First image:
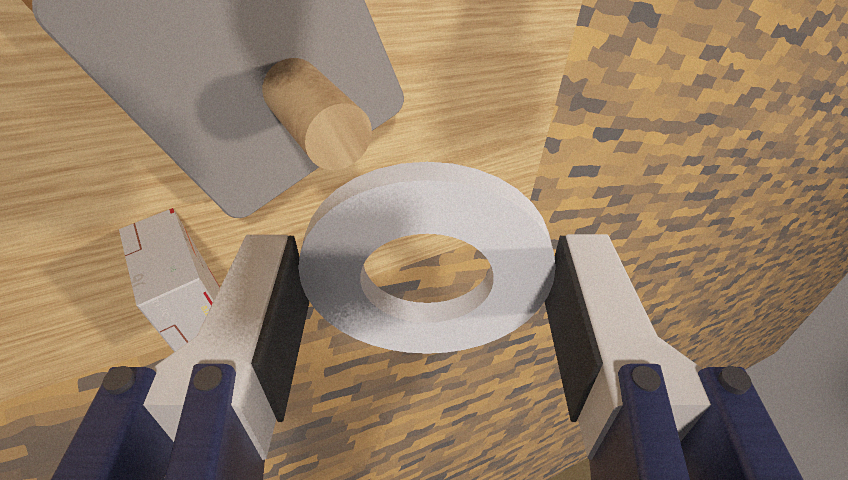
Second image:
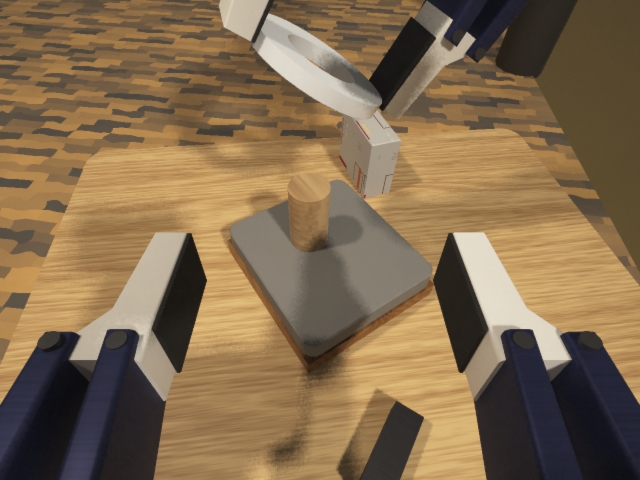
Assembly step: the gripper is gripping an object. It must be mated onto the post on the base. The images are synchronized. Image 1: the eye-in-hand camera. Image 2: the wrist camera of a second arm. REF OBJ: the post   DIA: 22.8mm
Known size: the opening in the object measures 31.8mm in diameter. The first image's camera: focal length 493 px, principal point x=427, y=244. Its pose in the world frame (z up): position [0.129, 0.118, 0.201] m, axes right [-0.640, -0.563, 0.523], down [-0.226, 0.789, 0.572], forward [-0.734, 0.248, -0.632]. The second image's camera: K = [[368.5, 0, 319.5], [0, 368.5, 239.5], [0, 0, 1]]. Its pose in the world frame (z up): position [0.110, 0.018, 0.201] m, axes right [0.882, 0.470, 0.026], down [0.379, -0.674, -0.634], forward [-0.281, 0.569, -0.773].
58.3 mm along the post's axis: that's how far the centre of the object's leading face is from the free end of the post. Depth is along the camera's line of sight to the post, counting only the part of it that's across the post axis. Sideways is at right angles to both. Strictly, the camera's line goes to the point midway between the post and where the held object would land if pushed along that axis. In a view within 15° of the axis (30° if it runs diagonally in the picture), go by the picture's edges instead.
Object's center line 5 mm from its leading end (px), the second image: x=320, y=62
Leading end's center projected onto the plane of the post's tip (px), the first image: x=332, y=155

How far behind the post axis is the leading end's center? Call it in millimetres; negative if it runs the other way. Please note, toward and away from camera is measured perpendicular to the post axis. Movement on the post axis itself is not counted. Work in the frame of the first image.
3.1

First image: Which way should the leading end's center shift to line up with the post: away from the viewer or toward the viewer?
Toward

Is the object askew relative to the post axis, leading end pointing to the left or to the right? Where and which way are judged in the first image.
Right

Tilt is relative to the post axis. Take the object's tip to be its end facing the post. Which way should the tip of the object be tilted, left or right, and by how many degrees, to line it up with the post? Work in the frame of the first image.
Left, 28.1 degrees
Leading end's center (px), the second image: x=314, y=73
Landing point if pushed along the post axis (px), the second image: x=312, y=179
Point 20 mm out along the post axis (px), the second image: x=309, y=156
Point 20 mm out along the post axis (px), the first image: x=367, y=167
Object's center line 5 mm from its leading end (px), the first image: x=427, y=277
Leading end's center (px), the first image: x=427, y=262
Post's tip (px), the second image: x=309, y=186
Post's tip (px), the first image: x=339, y=138
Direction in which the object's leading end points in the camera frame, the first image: [0.00, -0.70, 0.72]
